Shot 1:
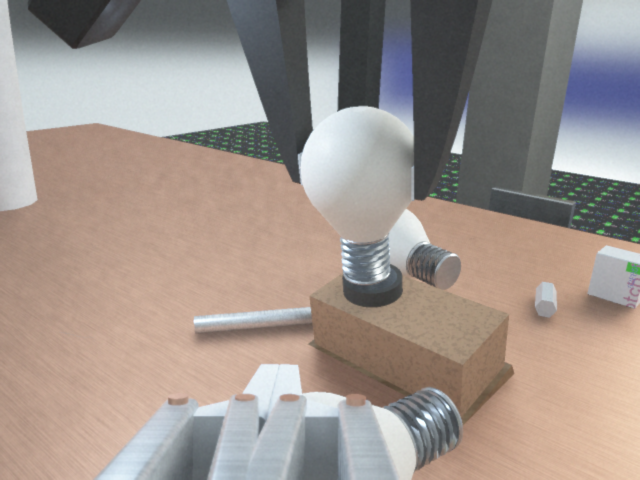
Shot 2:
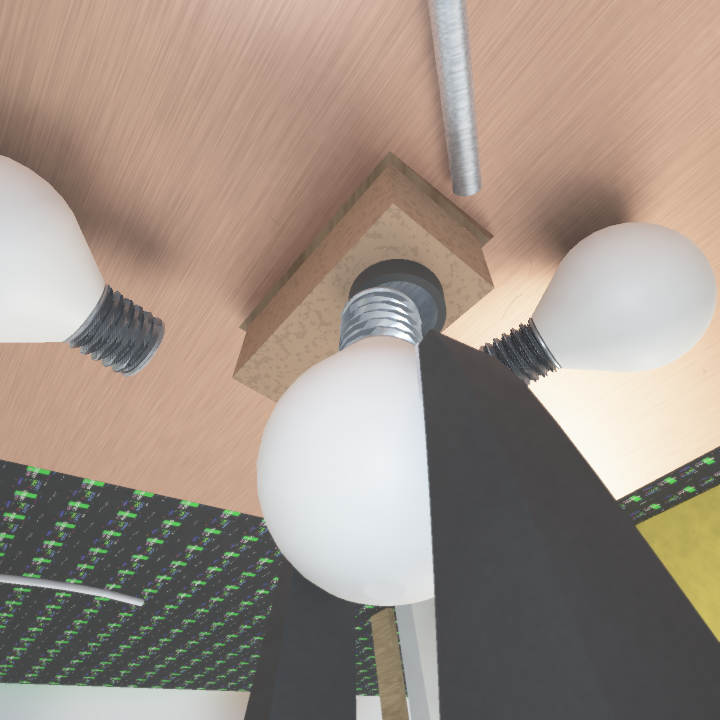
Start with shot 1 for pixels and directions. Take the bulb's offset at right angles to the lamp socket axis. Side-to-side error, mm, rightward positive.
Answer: -3.0 mm

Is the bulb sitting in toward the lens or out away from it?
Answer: in
